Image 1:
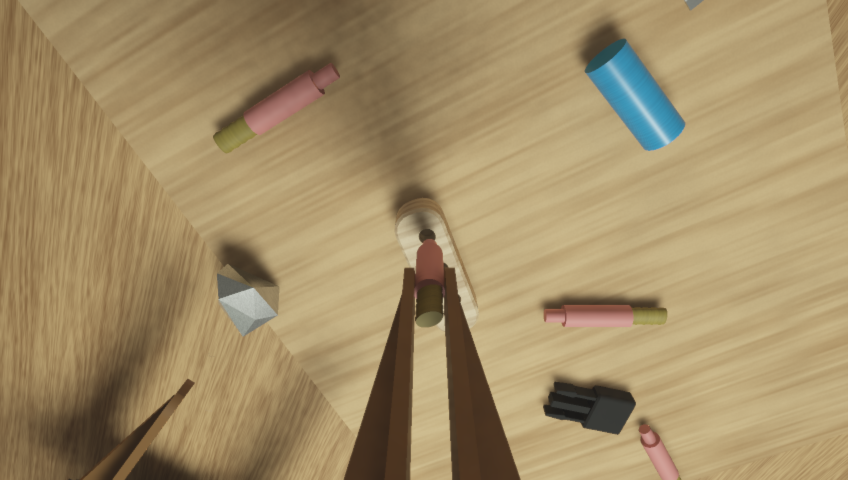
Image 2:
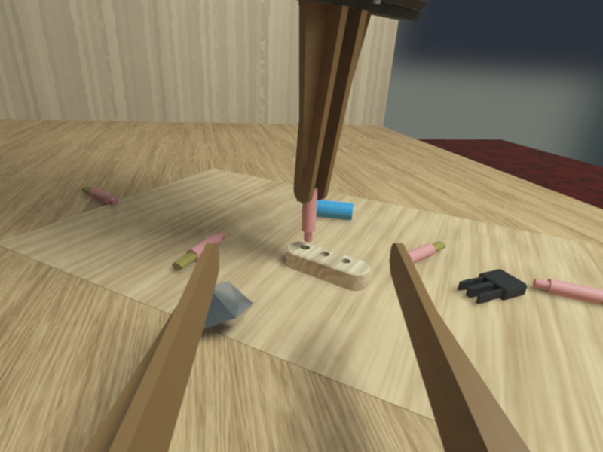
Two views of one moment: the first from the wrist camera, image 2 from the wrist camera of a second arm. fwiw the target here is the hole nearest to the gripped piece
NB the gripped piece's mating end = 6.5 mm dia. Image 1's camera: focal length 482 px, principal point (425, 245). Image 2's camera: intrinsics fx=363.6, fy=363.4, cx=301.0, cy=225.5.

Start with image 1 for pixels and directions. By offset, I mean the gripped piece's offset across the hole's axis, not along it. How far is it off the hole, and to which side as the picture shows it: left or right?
1 mm to the right
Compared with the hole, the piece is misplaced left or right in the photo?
Right
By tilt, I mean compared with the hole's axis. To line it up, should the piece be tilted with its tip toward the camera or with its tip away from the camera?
Tilt it 2° with its tip toward the camera.
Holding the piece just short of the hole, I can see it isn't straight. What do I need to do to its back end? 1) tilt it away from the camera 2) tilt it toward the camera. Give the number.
1
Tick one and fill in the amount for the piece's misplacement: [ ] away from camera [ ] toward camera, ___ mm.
Away from camera, 1 mm
